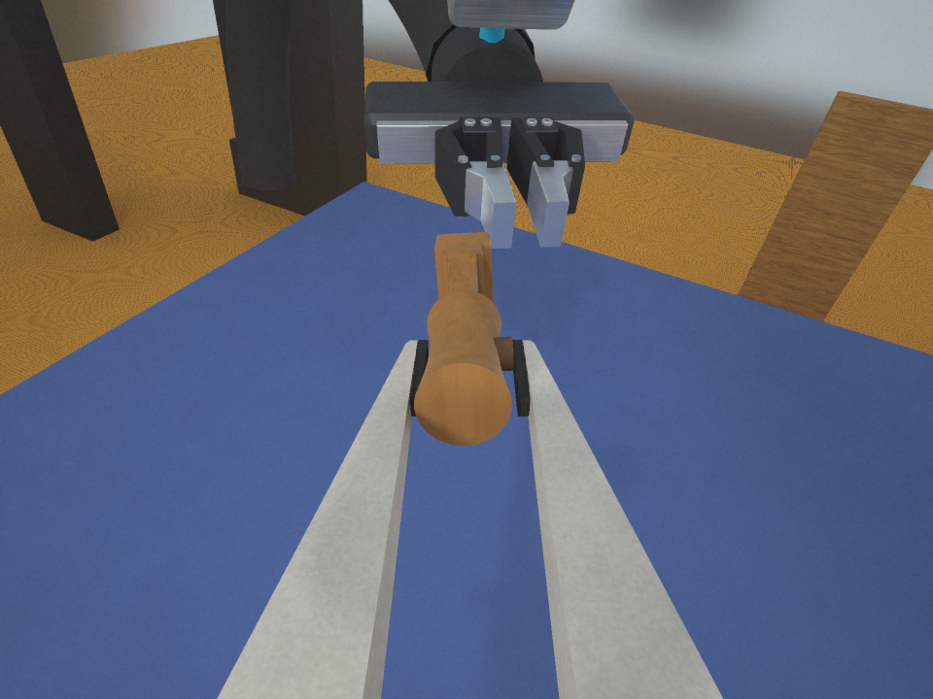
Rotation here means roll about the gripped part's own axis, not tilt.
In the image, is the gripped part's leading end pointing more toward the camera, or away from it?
Away
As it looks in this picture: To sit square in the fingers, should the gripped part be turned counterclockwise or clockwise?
Clockwise
